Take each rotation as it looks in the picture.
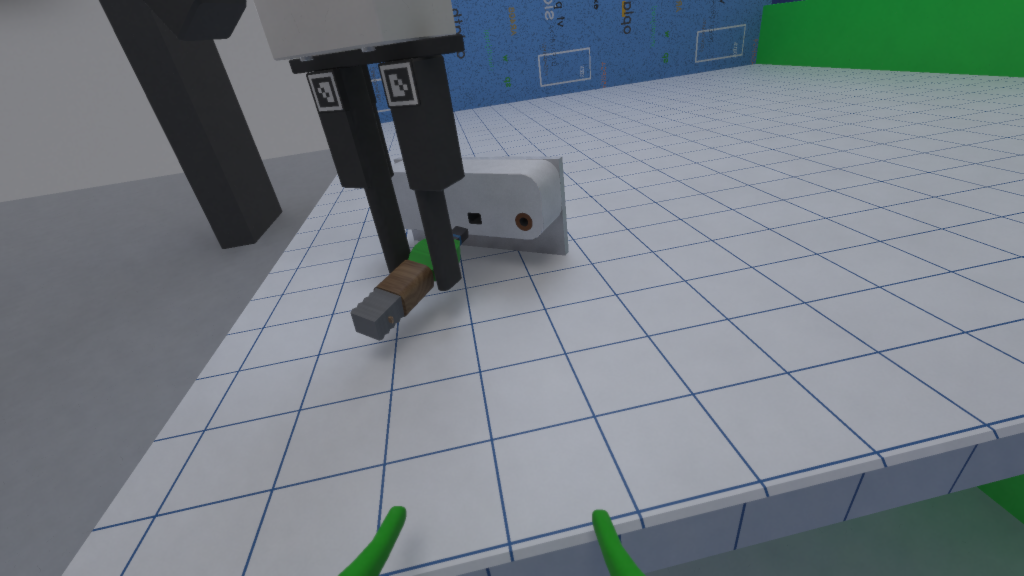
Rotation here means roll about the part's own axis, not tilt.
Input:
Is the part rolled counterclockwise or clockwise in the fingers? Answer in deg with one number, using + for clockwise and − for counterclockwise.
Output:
12
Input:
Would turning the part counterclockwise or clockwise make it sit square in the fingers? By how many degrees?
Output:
Counterclockwise, 12°
